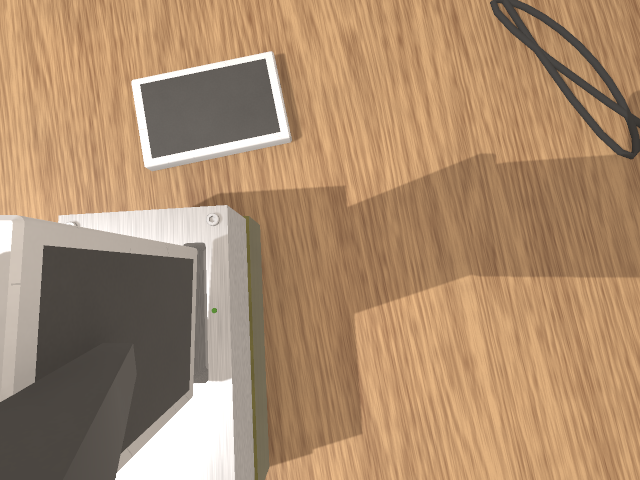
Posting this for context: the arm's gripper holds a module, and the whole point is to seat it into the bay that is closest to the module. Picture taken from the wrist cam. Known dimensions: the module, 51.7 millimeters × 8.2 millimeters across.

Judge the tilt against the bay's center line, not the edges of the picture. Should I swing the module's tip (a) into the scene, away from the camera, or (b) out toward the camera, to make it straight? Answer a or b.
b
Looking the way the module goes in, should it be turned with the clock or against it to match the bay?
Against it
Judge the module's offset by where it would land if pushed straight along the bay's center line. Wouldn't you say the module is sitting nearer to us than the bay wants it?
No
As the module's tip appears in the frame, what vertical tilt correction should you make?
Tip tilted down
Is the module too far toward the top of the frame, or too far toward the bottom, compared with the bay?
Too far toward the bottom
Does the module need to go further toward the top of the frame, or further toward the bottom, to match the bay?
Further toward the top
